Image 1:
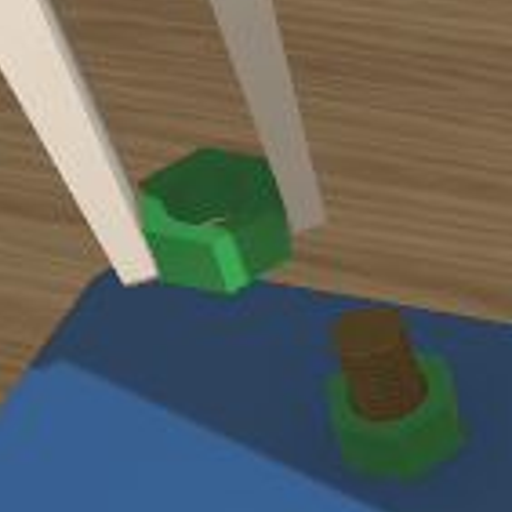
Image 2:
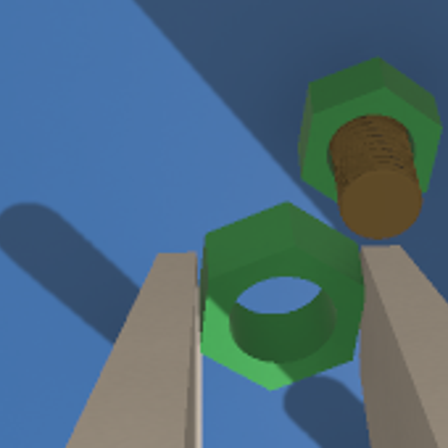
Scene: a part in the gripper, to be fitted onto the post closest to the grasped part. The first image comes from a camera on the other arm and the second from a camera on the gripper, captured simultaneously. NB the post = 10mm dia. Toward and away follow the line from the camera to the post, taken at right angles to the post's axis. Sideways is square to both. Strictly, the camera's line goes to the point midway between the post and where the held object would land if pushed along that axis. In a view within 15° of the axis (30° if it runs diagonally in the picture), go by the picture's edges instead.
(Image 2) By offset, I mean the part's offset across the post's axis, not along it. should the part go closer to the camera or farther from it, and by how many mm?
farther from the camera, 4.8 mm

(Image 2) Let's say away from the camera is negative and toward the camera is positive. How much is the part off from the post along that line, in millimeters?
+4.8 mm

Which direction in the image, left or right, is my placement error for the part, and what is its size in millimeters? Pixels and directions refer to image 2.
Left, 12.6 mm

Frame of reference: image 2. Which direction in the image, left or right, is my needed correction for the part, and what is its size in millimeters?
Right, 12.6 mm

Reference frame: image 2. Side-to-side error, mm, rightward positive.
-12.6 mm
